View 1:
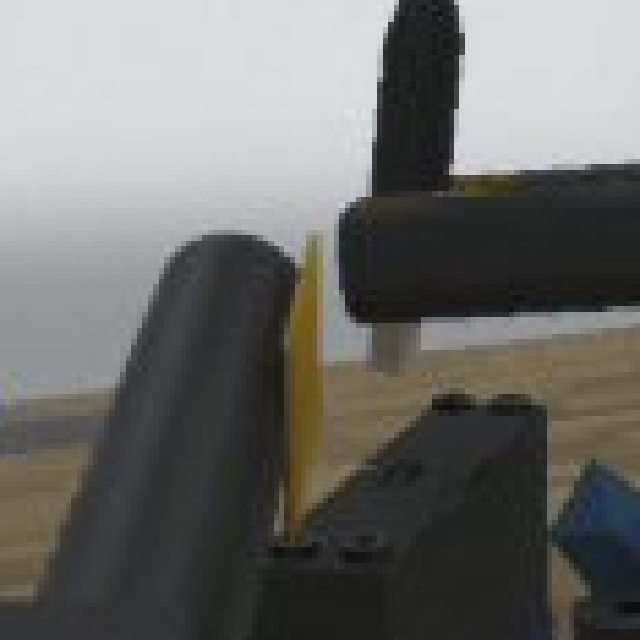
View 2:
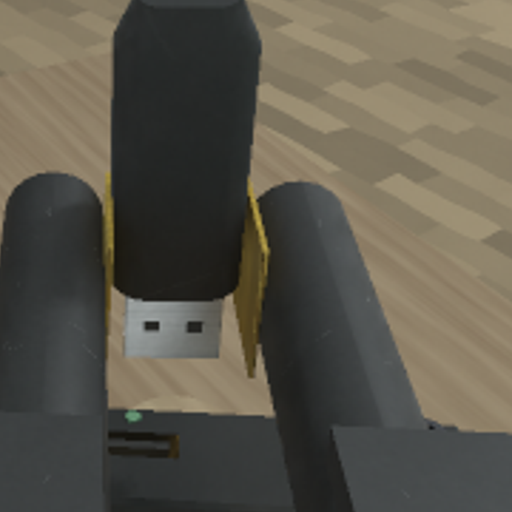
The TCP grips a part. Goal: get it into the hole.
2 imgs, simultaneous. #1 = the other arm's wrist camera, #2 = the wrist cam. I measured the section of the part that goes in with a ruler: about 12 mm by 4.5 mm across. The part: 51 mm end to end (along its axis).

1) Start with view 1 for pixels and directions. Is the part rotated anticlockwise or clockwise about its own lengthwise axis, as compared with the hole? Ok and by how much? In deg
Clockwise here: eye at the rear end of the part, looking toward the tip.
anticlockwise, 2°

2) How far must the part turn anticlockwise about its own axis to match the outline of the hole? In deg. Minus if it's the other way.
-2

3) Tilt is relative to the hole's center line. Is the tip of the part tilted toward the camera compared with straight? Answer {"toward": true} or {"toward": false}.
{"toward": false}

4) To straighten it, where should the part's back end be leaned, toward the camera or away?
It should be leaned away from the camera.

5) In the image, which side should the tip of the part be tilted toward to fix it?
Right

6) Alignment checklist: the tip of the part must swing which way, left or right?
right

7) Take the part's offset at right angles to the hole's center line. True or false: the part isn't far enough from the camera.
False

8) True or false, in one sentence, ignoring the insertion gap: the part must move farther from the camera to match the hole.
False, it must not move farther from the camera.
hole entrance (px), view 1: (403, 472)
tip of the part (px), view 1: (393, 362)
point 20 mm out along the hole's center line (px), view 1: (399, 331)
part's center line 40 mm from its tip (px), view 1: (420, 79)
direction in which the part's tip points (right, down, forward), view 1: [-0.10, 0.97, 0.23]
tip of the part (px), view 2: (170, 346)
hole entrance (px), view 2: (132, 444)
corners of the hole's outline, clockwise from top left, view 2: (86, 429), (179, 434), (179, 459), (85, 453)
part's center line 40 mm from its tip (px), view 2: (184, 84)
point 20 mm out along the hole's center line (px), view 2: (139, 321)
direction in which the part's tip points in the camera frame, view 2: [0.03, 0.78, 0.63]
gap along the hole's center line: 14.7 mm
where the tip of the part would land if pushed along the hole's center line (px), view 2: (163, 434)
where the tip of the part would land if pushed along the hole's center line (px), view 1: (397, 464)
